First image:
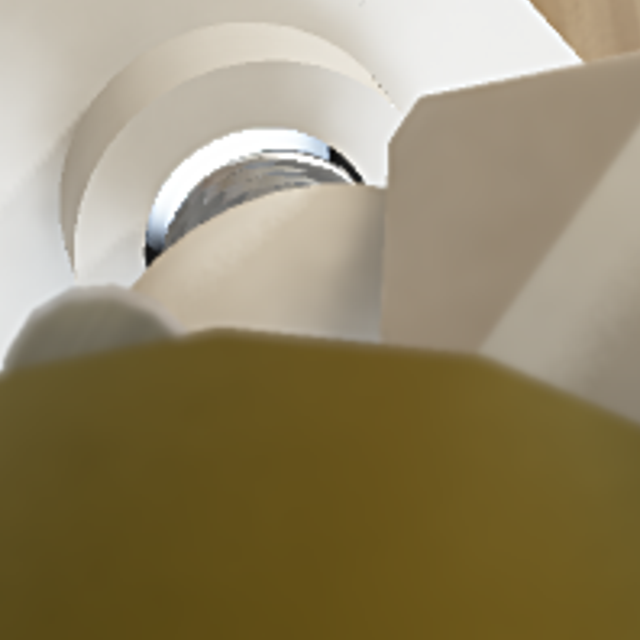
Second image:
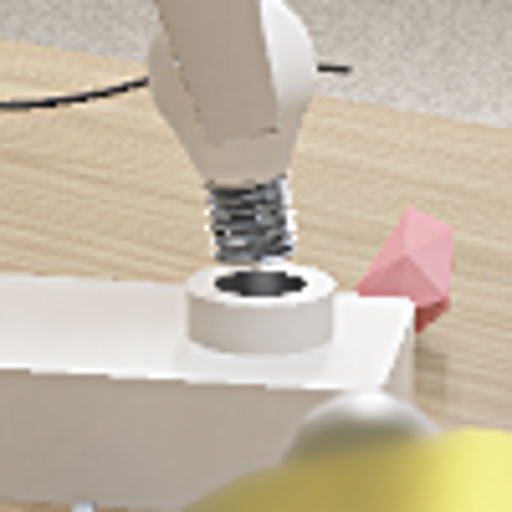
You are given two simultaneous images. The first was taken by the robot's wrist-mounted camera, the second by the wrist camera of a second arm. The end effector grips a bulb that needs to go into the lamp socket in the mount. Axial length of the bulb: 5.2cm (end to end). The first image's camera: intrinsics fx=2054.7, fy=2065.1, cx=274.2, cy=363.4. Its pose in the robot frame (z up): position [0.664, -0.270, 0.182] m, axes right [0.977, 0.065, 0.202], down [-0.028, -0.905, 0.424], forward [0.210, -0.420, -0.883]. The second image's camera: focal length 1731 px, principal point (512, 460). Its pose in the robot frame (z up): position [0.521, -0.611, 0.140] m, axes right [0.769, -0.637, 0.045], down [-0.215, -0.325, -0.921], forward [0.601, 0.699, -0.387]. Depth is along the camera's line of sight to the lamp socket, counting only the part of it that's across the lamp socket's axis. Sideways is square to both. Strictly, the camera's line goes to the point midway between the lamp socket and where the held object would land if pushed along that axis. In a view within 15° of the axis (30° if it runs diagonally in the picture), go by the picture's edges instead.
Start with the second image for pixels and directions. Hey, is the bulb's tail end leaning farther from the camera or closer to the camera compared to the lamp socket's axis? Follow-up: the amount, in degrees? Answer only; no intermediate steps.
0°

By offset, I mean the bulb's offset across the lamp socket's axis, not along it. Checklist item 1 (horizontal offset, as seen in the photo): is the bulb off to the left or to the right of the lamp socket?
Left

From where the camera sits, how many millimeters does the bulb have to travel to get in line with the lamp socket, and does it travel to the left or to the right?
1.0 mm, to the right

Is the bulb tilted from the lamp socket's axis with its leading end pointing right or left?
right

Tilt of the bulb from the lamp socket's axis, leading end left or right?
right
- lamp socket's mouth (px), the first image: (262, 243)
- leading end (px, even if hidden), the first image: (272, 253)
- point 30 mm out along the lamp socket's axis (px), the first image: (353, 417)
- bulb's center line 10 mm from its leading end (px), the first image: (288, 300)
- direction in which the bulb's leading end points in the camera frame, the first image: [-0.11, -0.37, 0.92]
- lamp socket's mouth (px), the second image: (260, 283)
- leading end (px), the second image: (255, 256)
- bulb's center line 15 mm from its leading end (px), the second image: (246, 182)
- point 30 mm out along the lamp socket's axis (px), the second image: (258, 132)
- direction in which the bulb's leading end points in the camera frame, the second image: [0.06, 0.91, 0.40]
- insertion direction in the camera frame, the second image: [-0.04, 0.92, 0.39]
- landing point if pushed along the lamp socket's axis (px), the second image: (255, 282)
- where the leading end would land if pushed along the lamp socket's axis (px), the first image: (258, 228)
